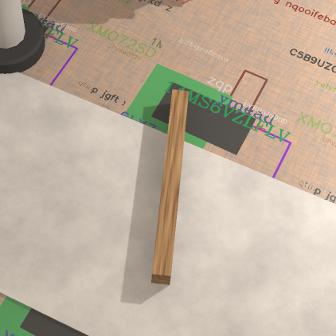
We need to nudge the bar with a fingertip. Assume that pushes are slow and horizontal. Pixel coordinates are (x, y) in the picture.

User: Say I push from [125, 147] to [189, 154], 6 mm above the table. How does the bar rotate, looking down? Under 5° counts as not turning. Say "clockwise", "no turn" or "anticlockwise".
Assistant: clockwise
